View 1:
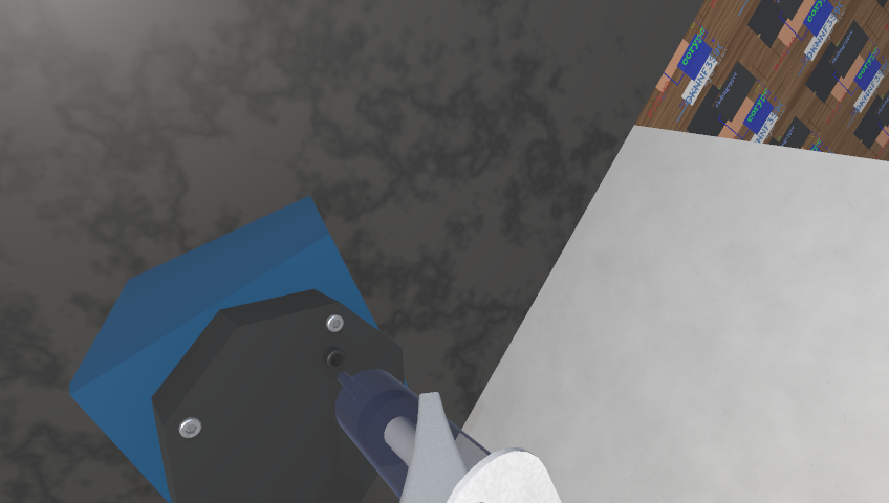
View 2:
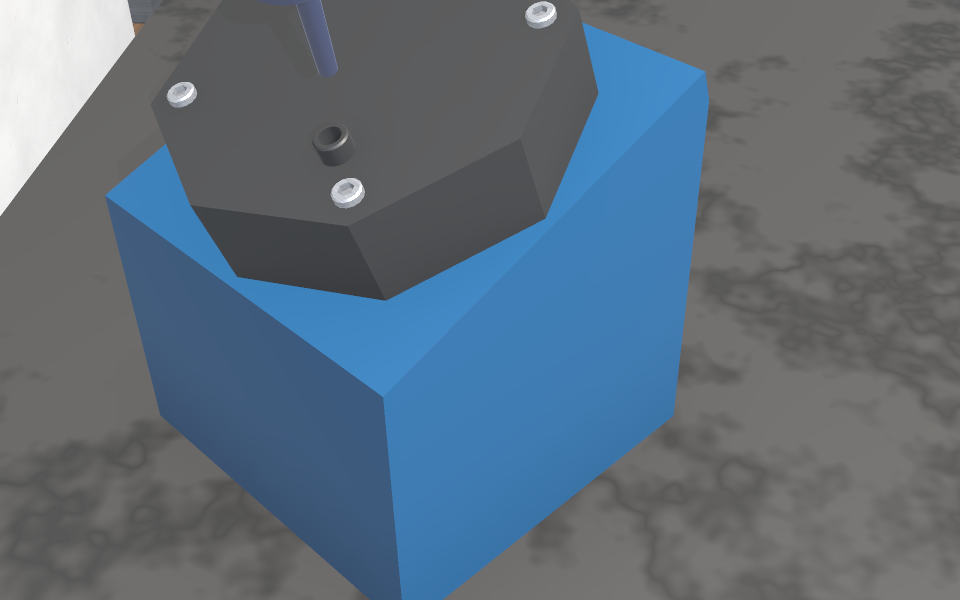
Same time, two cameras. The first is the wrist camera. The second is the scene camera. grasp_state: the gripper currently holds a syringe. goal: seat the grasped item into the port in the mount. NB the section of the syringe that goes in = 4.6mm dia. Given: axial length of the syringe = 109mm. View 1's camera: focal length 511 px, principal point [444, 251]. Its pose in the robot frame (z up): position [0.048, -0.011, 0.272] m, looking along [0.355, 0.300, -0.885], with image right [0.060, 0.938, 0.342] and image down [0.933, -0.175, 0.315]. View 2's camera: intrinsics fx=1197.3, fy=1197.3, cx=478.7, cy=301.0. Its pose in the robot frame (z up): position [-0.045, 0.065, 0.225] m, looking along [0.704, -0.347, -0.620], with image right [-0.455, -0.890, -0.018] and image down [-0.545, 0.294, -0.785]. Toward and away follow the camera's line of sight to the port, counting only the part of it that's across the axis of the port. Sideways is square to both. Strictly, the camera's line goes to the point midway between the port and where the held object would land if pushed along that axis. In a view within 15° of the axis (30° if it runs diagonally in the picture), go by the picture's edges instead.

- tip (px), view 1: [342, 376]
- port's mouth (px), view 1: [337, 360]
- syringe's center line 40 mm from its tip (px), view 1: [392, 426]
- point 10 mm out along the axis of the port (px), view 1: [349, 369]
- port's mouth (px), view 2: [329, 135]
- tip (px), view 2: [328, 70]
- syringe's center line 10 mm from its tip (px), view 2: [315, 27]
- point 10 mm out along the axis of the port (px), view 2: [311, 98]
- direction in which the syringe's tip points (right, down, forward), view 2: [0.13, 0.61, 0.78]
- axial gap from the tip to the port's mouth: 14.3 mm
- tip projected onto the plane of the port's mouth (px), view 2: [353, 125]
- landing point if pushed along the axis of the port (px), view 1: [324, 362]
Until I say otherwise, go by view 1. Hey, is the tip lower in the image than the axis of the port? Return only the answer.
yes
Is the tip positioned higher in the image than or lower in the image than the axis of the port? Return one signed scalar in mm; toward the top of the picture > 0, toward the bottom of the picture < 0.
-3.4
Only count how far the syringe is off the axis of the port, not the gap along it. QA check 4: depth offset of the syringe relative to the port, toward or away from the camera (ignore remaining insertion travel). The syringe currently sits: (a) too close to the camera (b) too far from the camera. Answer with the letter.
a
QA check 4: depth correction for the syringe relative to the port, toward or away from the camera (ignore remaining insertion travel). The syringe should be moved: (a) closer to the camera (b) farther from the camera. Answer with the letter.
b
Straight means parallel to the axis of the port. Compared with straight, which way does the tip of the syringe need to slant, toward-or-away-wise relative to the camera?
Toward the camera
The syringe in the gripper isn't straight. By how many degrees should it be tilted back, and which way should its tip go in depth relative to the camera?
6.4°, tip toward the camera
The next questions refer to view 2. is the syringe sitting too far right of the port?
yes
